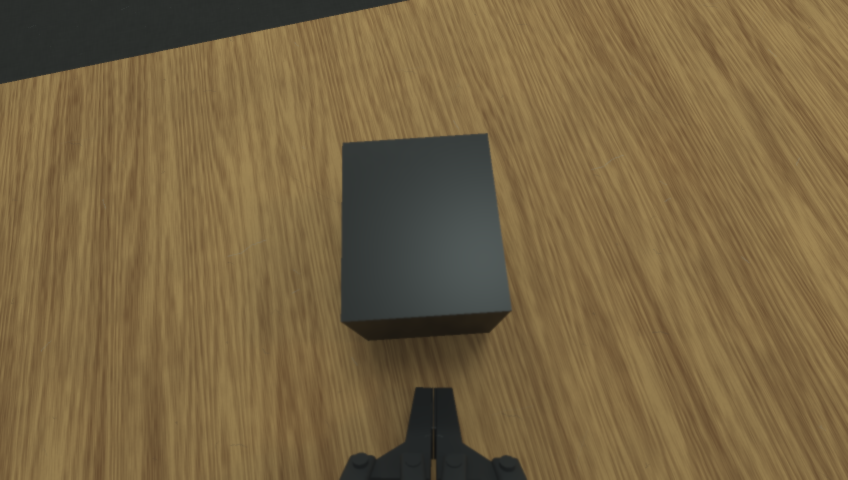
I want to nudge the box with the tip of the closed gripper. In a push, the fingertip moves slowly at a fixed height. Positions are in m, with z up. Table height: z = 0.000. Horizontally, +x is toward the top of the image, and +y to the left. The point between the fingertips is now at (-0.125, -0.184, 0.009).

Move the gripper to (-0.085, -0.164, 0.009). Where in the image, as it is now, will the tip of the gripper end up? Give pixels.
(384, 297)

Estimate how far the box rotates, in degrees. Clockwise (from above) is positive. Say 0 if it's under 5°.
19
